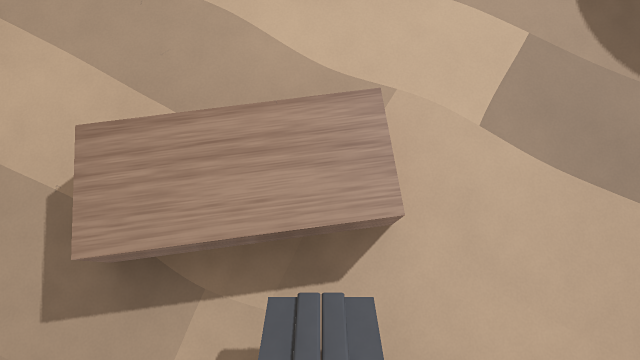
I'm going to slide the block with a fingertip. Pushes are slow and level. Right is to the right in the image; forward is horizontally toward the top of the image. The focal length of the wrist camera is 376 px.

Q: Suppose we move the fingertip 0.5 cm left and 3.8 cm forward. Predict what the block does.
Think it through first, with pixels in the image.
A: The push goes from (320, 309) to (304, 175).
In the image, it goes mostly up.
The center of mass is at (241, 177).
The push's line passes right of the center of mass.
Pushing up, right of the center of mass, turns it counterclockwise.
Answer: It slides, and turns counterclockwise by about 15° (seen from above).

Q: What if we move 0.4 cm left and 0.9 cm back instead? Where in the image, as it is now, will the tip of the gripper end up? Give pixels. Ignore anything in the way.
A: (307, 346)
